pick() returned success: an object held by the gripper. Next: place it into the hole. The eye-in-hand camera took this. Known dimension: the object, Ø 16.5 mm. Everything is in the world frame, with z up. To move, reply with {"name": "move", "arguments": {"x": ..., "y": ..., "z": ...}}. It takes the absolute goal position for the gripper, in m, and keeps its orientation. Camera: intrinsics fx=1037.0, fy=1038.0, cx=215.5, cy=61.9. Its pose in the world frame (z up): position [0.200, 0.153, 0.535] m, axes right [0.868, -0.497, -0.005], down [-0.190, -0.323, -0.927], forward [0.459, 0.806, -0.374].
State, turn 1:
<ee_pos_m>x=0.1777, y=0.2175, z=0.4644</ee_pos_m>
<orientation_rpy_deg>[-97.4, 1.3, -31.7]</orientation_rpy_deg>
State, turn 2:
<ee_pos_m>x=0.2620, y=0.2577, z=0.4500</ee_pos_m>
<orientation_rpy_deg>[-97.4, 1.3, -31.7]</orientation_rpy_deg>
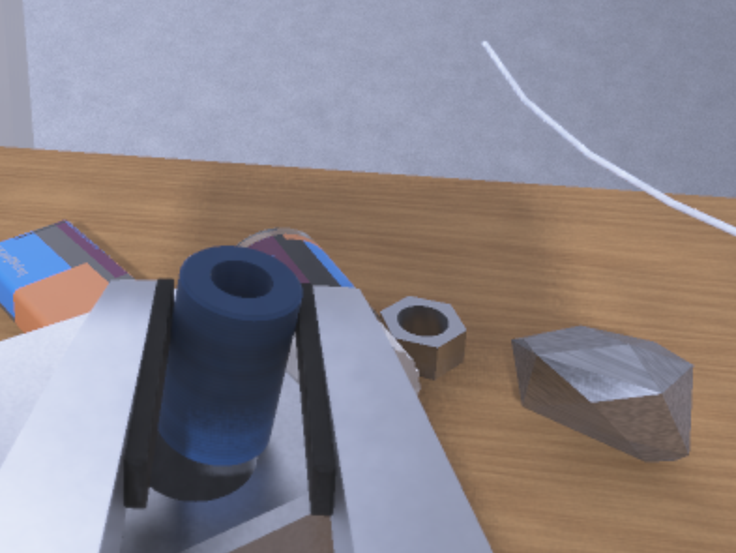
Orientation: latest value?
[-97.4, 1.3, -31.7]
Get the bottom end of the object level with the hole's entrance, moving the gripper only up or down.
{"name": "move", "arguments": {"x": 0.2620, "y": 0.2577, "z": 0.4477}}
